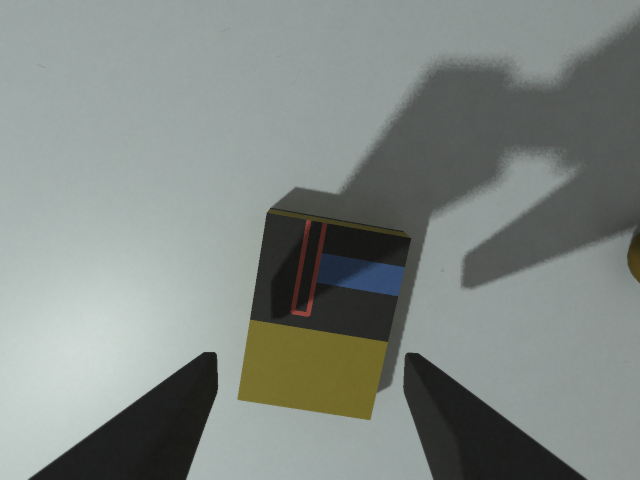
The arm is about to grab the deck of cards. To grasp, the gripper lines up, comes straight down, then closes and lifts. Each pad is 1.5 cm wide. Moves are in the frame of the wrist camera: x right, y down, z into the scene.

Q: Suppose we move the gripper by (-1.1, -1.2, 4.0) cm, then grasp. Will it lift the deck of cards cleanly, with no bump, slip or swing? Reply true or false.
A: false
